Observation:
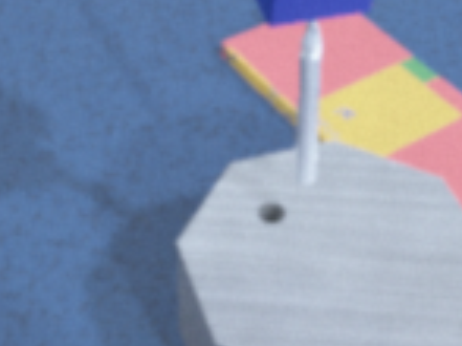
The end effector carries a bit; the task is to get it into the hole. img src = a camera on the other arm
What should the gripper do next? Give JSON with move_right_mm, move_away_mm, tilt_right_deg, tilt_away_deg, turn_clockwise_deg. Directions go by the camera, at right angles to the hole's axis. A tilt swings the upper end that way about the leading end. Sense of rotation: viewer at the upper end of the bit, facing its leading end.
{"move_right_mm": -4.9, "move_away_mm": -1.6, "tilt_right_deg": 4, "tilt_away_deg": -9, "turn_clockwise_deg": 0}
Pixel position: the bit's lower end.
(305, 180)
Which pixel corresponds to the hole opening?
(271, 212)
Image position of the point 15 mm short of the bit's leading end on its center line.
(308, 101)
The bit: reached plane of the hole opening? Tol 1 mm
no
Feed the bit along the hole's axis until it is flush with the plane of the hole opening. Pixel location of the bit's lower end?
(301, 209)
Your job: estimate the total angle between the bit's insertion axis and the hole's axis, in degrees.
10
